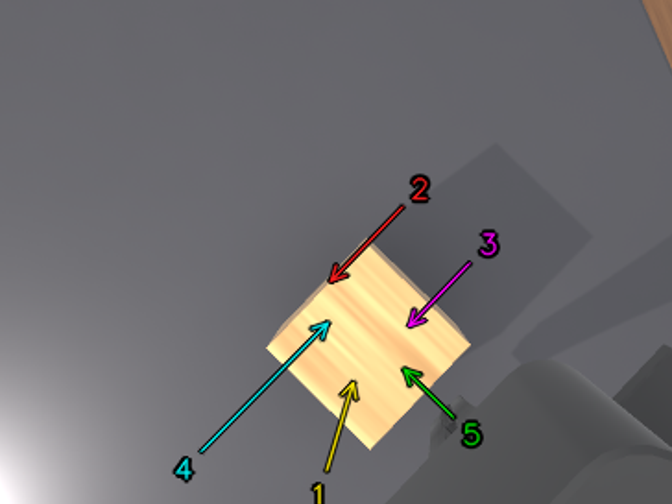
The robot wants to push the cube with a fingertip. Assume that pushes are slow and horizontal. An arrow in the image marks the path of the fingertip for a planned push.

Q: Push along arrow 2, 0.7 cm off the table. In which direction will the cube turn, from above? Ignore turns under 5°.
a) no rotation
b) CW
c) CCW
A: c
